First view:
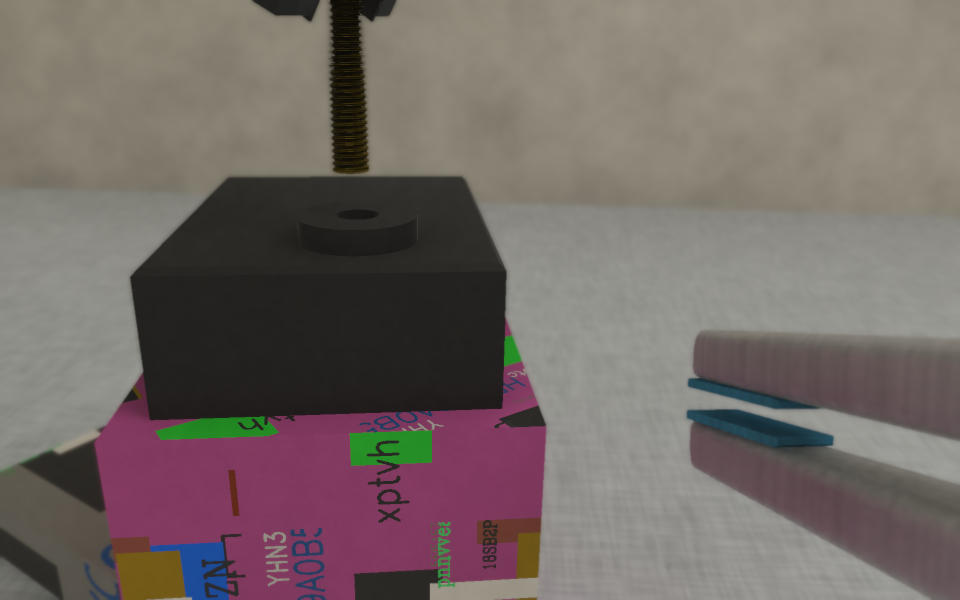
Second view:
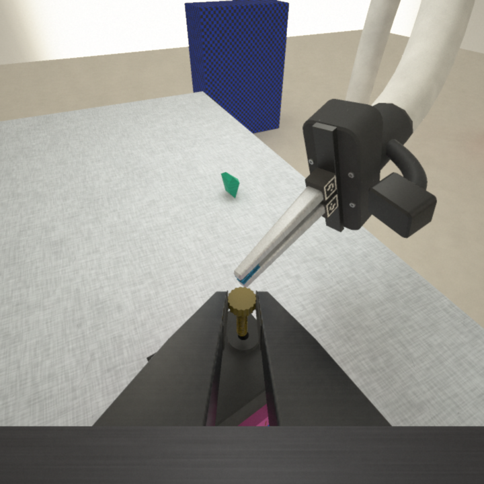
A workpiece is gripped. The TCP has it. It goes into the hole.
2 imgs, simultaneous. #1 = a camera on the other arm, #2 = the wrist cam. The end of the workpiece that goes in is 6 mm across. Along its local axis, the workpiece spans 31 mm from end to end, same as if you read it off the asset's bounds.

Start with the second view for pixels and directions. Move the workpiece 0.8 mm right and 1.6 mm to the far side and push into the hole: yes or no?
Yes. It's already straight, so go ahead.

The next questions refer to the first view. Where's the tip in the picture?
(351, 170)

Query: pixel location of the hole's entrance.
(357, 214)

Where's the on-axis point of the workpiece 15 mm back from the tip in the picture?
(347, 70)

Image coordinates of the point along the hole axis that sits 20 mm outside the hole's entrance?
(353, 81)

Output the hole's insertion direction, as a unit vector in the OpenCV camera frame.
[-0.02, 0.94, 0.34]

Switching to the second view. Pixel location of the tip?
(241, 331)

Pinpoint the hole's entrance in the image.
(243, 335)

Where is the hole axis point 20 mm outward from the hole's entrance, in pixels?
(243, 315)

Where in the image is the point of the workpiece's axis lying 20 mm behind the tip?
(241, 310)

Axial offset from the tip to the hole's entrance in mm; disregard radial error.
6.5 mm

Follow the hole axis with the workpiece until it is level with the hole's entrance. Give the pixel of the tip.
(241, 337)

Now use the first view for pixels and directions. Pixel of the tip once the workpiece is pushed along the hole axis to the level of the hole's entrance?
(352, 212)
